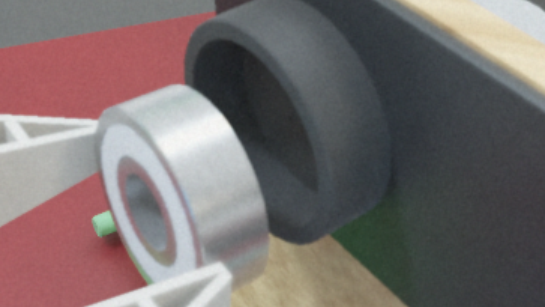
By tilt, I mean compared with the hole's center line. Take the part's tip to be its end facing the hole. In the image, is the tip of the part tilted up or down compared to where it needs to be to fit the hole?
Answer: down
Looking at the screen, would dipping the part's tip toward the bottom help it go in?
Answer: No
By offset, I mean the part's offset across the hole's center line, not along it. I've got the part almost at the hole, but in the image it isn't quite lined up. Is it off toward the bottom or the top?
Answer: bottom
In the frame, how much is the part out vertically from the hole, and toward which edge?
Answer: 4 mm, toward the bottom edge
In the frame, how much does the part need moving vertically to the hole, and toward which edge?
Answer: 4 mm, toward the top edge
